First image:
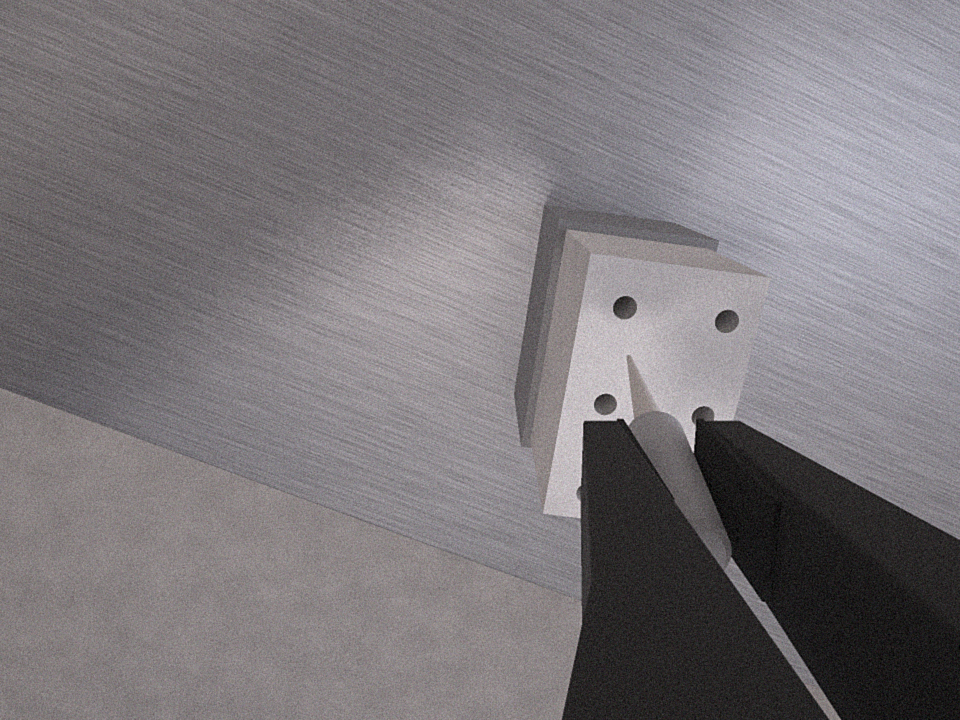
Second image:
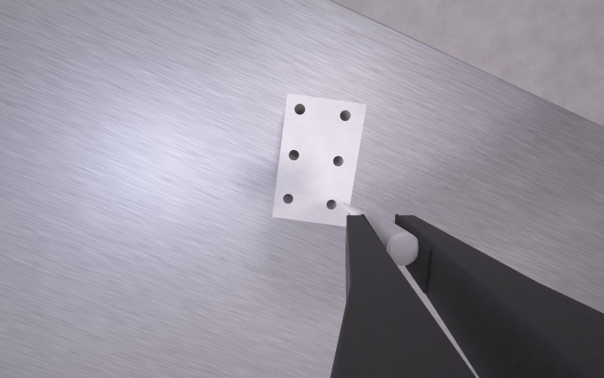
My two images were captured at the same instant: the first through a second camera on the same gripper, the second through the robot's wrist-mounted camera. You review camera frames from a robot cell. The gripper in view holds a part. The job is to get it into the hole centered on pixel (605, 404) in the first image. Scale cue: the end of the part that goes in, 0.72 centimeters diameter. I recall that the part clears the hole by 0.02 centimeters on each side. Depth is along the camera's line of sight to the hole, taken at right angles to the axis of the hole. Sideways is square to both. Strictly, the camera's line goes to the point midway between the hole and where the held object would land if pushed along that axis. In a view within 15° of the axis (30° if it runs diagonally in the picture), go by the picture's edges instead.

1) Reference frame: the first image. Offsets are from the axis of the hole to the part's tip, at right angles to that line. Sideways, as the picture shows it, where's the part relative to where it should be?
Too far right
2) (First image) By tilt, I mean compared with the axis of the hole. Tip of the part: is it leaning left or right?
Right.
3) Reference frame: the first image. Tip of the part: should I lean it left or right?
Left.
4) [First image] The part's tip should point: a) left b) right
a
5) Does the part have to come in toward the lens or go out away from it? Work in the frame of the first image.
out
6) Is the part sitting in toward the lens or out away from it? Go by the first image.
in
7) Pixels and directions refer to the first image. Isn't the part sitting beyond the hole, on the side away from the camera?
No
